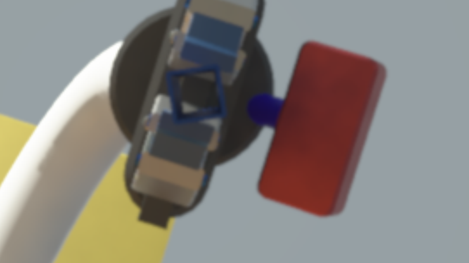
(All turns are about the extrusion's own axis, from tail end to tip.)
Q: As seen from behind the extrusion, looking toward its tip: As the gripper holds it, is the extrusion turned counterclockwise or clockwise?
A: Clockwise
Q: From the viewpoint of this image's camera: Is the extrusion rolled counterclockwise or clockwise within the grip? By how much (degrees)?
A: Counterclockwise, 26°
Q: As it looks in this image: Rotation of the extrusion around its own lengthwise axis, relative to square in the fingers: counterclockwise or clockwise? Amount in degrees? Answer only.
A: Counterclockwise, 26°
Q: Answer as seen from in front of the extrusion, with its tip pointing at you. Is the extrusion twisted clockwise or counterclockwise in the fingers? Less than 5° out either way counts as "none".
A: Counterclockwise
